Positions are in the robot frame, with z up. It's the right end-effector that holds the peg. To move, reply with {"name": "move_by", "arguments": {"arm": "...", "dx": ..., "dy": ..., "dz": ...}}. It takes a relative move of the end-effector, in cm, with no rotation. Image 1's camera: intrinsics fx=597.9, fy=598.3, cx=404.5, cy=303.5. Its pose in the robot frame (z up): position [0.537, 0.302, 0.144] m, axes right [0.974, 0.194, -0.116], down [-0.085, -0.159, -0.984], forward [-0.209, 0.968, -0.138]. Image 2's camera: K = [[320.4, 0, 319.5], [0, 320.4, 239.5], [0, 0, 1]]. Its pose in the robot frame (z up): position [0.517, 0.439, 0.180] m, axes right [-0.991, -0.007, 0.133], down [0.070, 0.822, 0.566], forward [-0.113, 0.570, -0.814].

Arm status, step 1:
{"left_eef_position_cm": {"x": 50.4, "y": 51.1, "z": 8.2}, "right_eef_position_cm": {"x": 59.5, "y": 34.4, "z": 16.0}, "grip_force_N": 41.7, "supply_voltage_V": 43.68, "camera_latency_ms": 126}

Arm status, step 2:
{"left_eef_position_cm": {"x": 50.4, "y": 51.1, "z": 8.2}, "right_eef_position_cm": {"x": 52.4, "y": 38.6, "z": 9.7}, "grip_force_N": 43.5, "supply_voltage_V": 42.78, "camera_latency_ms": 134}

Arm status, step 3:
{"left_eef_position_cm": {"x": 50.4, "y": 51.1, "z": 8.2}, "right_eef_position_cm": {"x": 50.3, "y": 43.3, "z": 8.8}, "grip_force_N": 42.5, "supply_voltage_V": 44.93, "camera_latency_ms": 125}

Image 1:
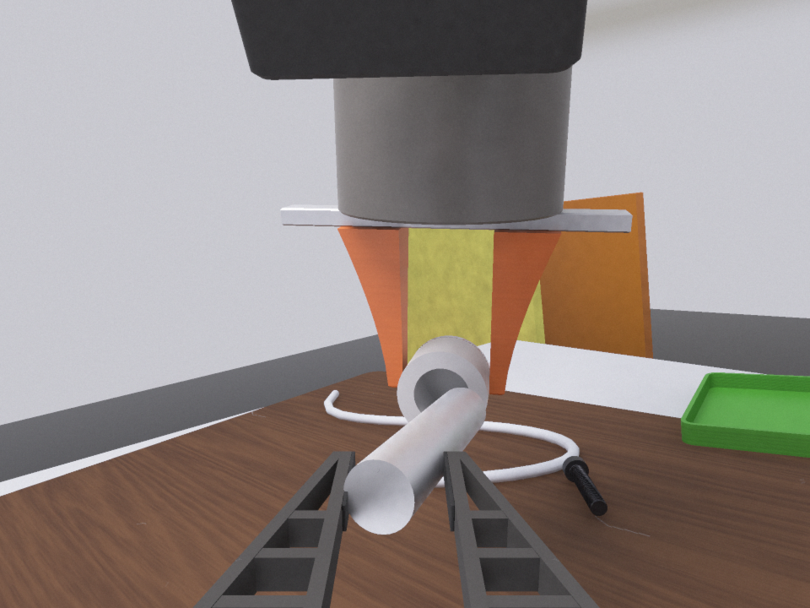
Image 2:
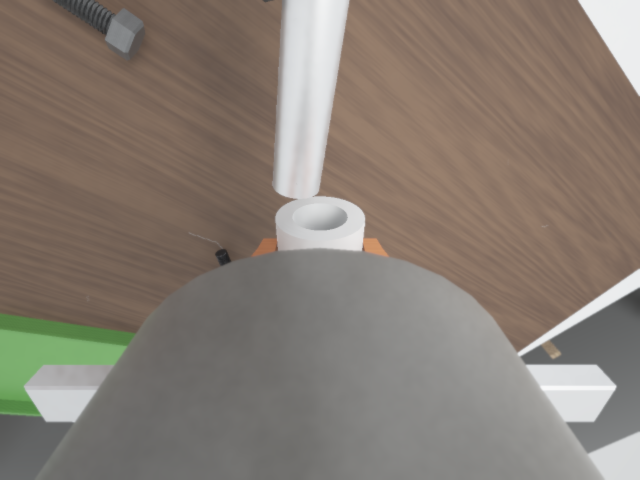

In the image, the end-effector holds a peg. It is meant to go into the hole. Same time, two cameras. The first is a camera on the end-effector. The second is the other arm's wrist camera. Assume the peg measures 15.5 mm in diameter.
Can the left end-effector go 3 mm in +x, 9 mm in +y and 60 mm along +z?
{"name": "move_by", "arguments": {"arm": "left", "dx": 0.3, "dy": 0.9, "dz": 6.0}}
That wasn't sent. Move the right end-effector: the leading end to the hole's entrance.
{"name": "move_by", "arguments": {"arm": "right", "dx": -0.8, "dy": 1.1, "dz": 0.2}}
